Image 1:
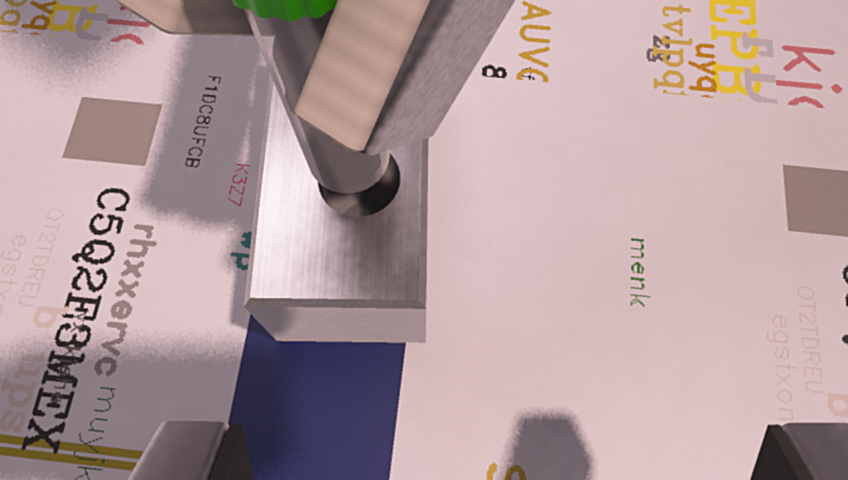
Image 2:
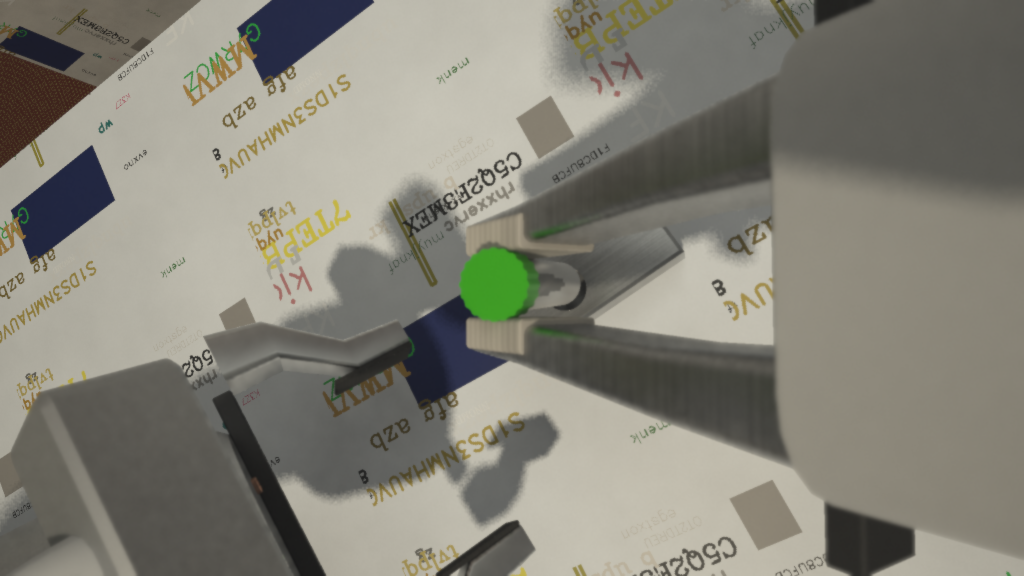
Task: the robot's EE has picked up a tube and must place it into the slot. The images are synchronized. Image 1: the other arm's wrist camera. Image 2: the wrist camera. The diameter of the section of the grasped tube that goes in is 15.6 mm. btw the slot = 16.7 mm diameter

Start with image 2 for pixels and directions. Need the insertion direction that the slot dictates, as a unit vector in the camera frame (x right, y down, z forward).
[0.29, 0.03, 0.96]
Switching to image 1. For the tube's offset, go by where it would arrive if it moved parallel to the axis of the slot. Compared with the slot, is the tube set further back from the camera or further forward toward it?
Further back
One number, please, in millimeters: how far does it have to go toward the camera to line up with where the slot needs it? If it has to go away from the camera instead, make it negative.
+1 mm
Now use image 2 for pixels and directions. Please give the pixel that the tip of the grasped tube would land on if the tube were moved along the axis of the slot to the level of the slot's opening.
(564, 284)
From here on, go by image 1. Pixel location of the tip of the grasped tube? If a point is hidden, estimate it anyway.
(348, 156)
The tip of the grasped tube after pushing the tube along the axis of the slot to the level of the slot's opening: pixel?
(352, 174)
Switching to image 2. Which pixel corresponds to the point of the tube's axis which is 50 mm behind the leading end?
(515, 284)
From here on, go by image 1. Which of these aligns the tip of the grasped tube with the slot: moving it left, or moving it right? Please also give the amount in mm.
right, 1 mm
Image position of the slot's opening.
(359, 178)
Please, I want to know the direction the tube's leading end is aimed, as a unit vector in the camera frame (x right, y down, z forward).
[0.00, 0.29, 0.96]
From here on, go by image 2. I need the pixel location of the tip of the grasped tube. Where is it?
(560, 283)
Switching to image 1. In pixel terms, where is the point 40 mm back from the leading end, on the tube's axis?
(317, 36)
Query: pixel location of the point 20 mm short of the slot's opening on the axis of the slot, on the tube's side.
(348, 128)
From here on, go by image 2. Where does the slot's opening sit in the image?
(564, 288)
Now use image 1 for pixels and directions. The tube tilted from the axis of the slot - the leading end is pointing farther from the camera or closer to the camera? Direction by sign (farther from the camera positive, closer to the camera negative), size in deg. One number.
+4
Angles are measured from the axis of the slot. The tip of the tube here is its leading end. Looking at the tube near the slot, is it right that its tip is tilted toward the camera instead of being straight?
No
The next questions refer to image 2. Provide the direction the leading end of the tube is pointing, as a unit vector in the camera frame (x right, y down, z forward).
[0.33, -0.01, 0.94]
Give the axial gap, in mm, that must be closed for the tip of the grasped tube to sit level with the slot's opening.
8 mm
